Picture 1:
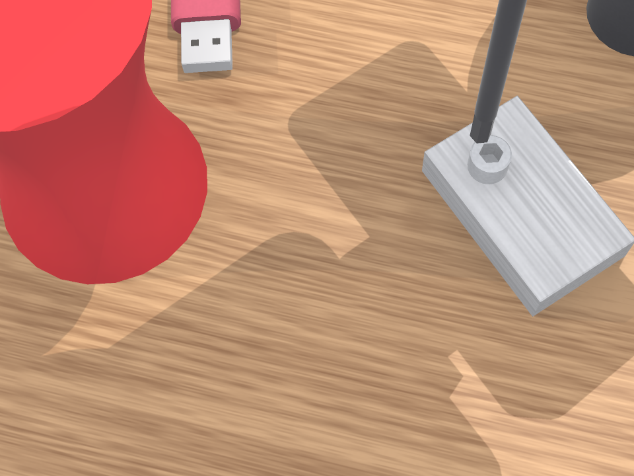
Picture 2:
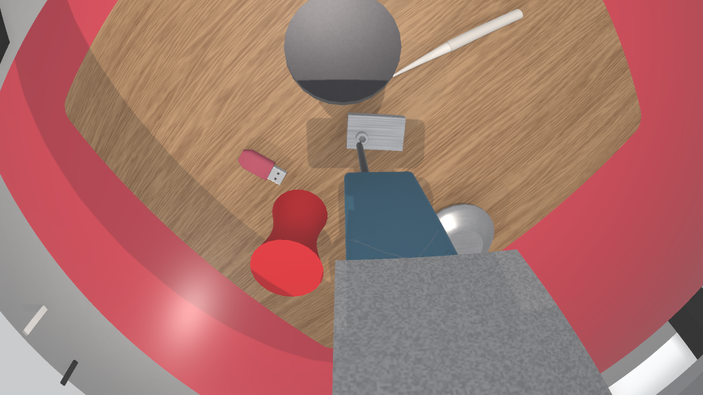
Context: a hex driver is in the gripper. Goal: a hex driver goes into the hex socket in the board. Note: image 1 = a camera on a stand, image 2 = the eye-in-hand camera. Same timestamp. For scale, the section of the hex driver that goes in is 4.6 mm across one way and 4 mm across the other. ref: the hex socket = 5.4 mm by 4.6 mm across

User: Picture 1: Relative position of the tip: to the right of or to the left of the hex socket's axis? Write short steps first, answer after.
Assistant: Tip at x=480, y=135, hex socket at x=491, y=152
Gap along the axis ≈ 6.9 mm
Pushed straight in, it lands at x=476, y=149
Its miss has a component of 14.8 px left
Scale that way ≈ 4.61 px/mm
Offset = 14.8 / 4.61 = 3.2 mm
Answer: Left
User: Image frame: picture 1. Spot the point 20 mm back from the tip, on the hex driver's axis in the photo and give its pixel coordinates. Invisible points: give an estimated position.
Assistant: x=491, y=87
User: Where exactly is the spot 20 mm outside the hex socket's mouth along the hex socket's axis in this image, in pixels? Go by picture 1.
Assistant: x=503, y=108
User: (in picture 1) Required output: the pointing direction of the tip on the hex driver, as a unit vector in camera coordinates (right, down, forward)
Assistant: [0.03, 0.37, 0.93]
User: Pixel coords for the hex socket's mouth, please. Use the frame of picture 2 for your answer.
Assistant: x=362, y=139
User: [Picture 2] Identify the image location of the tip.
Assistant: x=359, y=144
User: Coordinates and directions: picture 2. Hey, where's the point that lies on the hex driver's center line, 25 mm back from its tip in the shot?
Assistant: x=361, y=155
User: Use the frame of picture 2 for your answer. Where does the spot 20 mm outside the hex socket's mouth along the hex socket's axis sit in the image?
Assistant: x=364, y=147
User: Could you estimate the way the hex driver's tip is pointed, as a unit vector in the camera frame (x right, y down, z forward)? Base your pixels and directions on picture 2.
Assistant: [-0.01, -0.43, 0.90]
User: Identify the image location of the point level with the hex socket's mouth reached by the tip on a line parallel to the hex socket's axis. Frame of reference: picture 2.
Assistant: x=358, y=142
